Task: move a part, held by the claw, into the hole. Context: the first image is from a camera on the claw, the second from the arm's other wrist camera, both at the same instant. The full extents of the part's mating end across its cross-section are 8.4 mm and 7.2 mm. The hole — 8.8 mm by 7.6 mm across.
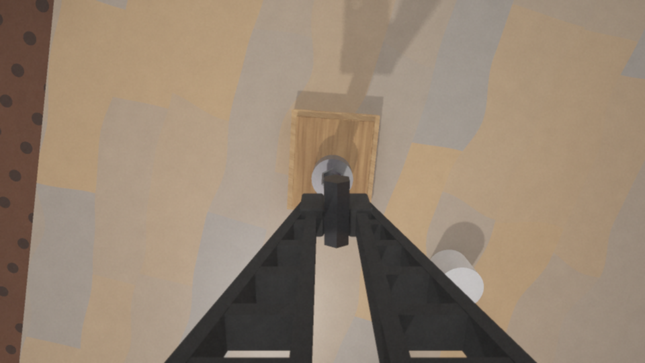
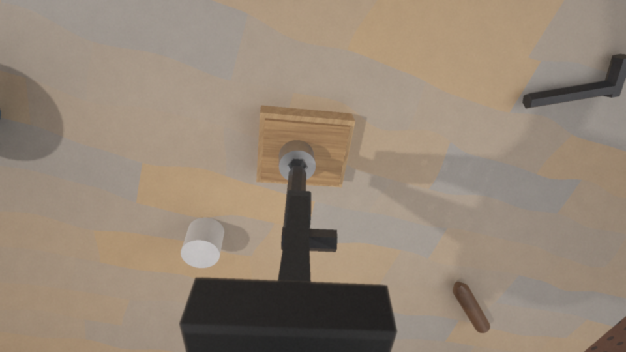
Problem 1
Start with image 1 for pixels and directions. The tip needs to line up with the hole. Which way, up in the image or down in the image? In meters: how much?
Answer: Up, 0.0001 m
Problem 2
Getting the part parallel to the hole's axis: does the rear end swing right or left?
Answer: Left
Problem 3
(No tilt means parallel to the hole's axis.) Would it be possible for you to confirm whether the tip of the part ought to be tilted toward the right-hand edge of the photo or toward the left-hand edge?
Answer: It ought to be tilted toward the right-hand edge.
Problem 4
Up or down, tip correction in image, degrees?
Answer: Down 5°
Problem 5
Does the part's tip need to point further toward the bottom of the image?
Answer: Yes
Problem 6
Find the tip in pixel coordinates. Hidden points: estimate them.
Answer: (332, 182)
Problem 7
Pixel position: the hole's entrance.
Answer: (332, 179)
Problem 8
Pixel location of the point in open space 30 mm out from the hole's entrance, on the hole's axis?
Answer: (331, 199)
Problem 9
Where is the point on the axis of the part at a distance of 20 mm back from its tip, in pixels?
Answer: (333, 199)
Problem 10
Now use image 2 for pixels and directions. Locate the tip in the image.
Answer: (297, 172)
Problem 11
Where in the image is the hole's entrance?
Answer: (297, 166)
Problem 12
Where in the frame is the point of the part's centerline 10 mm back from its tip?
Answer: (296, 184)
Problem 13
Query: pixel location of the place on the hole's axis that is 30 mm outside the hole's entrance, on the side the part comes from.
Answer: (300, 203)
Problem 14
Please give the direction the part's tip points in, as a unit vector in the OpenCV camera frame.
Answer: [0.00, -0.55, 0.83]
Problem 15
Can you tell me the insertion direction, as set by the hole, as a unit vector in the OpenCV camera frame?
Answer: [-0.08, -0.53, 0.85]
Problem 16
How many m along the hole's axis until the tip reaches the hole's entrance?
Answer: 0.0048 m
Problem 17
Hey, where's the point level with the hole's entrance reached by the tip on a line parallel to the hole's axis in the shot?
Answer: (297, 166)
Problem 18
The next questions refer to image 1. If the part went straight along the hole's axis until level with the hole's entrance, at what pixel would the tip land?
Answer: (332, 179)
